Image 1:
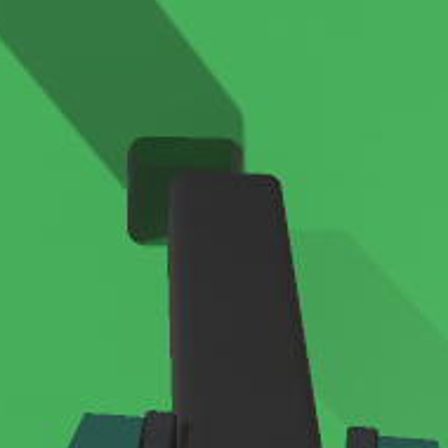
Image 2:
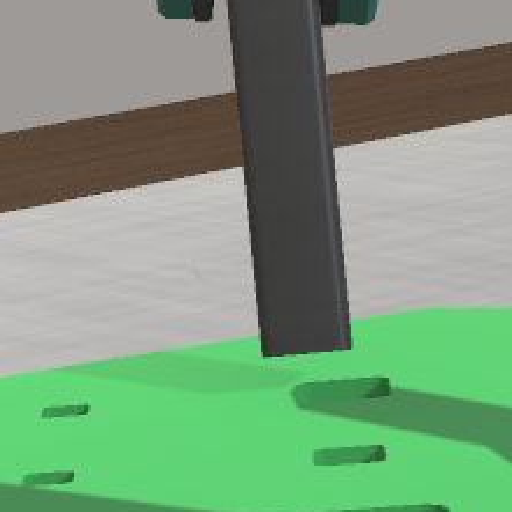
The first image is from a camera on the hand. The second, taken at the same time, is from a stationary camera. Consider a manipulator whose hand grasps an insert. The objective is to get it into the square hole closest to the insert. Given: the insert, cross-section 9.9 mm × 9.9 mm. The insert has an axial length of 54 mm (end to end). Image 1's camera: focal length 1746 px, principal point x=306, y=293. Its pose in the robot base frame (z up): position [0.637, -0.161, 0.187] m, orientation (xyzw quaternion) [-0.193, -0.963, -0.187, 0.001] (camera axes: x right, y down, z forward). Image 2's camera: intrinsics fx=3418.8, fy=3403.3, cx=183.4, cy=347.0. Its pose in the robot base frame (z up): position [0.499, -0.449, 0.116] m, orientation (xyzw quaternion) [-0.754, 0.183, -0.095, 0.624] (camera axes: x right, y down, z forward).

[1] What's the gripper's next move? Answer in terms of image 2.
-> Swing the insert's back end 9° toward the camera, pivoting on its tip. Move the insert 0.0035 m right and 0.0013 m toward the camera. Then push it straight in.

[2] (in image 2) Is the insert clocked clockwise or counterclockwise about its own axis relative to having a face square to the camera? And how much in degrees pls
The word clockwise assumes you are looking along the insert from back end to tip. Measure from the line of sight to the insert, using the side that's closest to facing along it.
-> 2° clockwise
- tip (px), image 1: x=224, y=221
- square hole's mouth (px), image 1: x=185, y=192
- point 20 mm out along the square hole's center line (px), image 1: x=187, y=267
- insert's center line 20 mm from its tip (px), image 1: x=234, y=339
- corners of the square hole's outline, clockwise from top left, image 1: x=127, y=135, x=244, y=138, x=240, y=248, x=126, y=245
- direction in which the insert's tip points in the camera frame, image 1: [-0.08, -0.51, 0.86]
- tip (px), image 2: x=307, y=351
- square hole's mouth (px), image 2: x=342, y=389
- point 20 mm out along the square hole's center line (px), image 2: x=328, y=212
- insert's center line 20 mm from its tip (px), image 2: x=290, y=172
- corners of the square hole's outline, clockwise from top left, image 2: x=294, y=383, x=388, y=375, x=392, y=396, x=295, y=404
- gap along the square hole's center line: 0.0043 m
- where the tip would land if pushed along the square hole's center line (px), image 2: x=310, y=389
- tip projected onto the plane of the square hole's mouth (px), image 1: x=222, y=206

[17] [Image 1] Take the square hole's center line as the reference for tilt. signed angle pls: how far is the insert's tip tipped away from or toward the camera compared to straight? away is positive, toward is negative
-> -10°

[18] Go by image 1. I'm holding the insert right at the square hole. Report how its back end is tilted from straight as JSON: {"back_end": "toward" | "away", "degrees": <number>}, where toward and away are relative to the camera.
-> {"back_end": "away", "degrees": 10}
